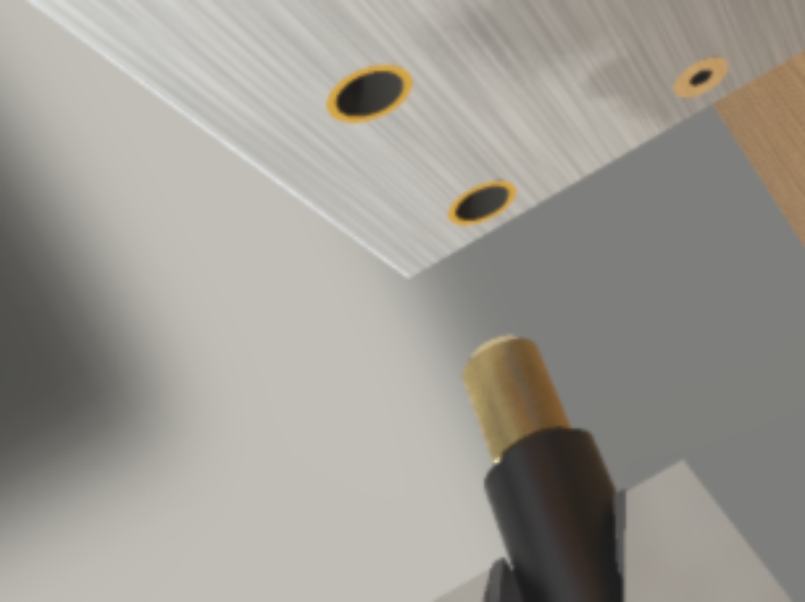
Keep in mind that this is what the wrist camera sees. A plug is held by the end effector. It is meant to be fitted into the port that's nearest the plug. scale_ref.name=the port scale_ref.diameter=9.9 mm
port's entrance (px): (370, 94)
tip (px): (496, 353)
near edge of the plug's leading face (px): (491, 340)
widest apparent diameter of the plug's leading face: 57 px
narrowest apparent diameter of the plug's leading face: 27 px
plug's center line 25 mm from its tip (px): (578, 562)
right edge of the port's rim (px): (403, 81)
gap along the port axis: 0.0426 m
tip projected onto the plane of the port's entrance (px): (386, 78)

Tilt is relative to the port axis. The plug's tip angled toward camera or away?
away

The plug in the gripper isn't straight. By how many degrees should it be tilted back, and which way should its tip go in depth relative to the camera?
6°, tip toward the camera

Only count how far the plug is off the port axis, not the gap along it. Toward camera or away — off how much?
1.9 mm toward the camera.
